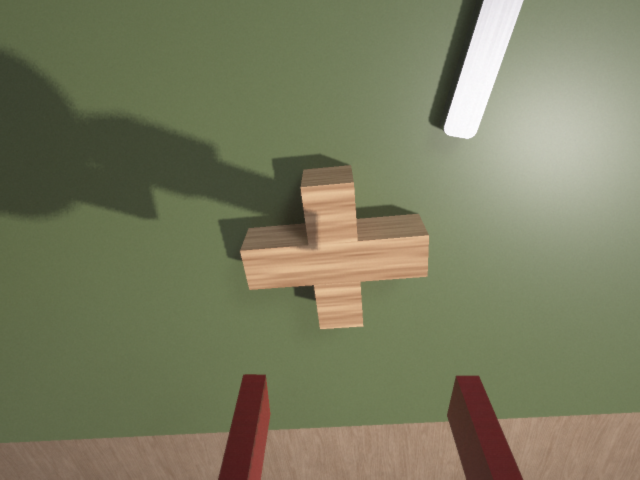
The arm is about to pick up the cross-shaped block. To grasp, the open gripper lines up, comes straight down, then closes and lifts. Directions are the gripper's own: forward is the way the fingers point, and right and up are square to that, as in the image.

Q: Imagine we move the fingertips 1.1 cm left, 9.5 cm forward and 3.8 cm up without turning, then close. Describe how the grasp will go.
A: It's held firmly, and lifts cleanly.

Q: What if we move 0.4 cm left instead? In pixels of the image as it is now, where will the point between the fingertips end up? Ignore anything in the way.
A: [347, 393]

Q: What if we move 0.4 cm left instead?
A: [347, 393]

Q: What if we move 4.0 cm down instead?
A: [355, 464]

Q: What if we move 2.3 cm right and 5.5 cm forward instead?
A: [400, 291]

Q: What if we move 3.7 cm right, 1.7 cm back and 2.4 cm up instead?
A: [509, 387]

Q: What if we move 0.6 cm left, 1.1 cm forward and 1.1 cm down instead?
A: [340, 388]

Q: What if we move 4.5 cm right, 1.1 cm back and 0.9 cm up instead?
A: [517, 404]

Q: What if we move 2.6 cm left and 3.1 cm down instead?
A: [286, 449]
